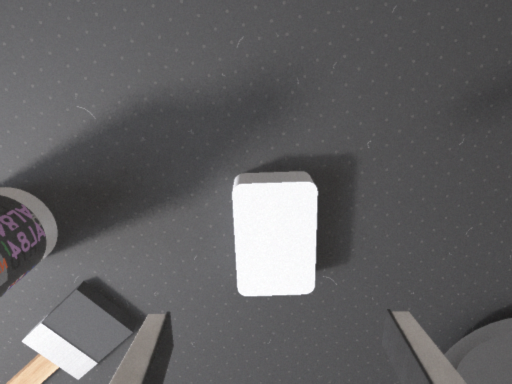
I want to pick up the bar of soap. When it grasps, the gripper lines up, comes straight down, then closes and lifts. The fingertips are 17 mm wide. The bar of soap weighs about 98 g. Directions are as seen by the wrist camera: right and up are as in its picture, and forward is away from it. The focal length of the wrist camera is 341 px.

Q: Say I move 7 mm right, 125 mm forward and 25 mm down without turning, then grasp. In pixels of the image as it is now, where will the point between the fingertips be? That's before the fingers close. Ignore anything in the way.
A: [277, 295]

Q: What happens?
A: A finger catches its edge, and pushes it aside.
